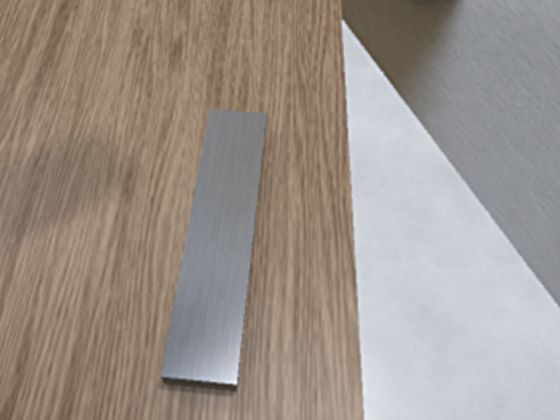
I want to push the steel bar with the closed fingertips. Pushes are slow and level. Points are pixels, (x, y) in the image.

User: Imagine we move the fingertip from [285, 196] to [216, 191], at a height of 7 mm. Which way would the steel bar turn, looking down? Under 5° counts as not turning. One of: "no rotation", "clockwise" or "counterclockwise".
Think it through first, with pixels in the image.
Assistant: In the image, it goes mostly left.
The center of mass is at [221, 232].
The push's line passes above the center of mass.
Pushing left, above the center of mass, turns it counterclockwise.
Answer: counterclockwise
